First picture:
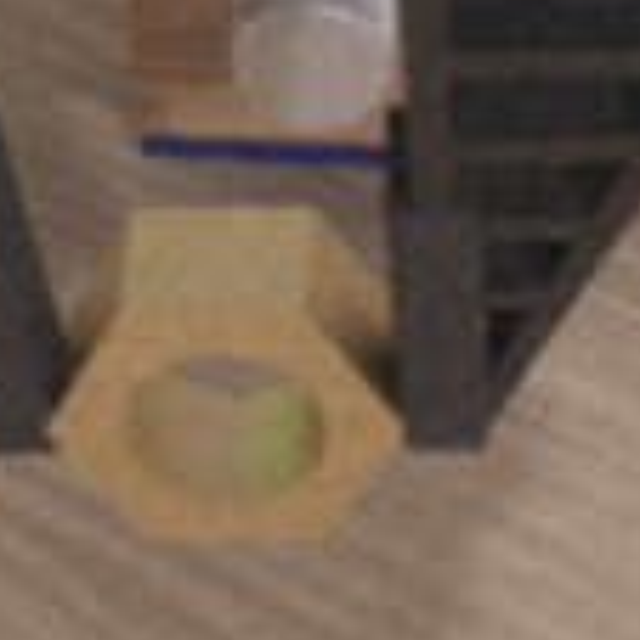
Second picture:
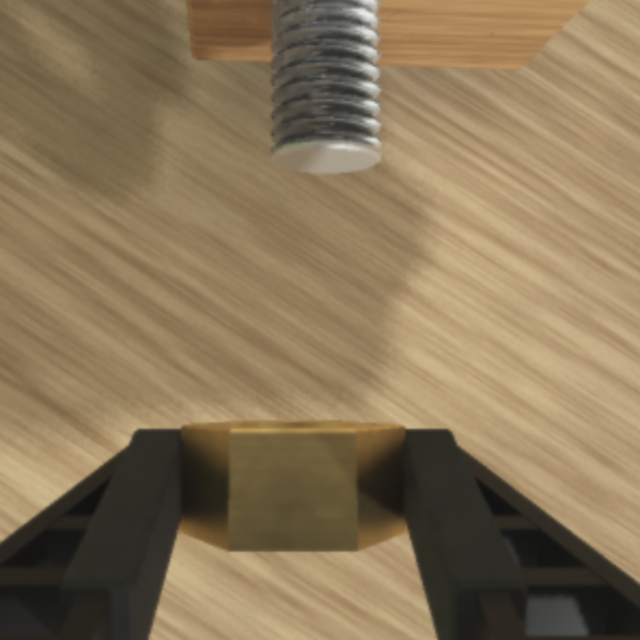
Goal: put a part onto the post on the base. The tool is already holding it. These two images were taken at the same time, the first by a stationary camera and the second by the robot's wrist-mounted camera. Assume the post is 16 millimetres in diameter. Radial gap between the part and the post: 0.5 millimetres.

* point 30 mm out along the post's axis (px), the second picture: (327, 379)
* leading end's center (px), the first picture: (235, 322)
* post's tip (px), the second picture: (326, 161)
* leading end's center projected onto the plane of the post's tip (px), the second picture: (293, 160)
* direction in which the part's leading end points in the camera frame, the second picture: [0.00, -0.98, 0.19]
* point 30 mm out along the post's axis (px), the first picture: (293, 279)
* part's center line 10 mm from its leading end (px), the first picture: (227, 400)
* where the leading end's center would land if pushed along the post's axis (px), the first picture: (262, 70)
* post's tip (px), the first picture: (310, 72)
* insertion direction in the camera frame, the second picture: [0.00, -0.99, 0.16]
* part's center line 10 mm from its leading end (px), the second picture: (293, 503)
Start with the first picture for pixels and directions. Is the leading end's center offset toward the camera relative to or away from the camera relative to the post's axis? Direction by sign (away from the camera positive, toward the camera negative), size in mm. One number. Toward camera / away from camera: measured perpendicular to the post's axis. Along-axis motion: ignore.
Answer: 0
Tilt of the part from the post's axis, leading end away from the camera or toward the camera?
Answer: away
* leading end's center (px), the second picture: (293, 424)
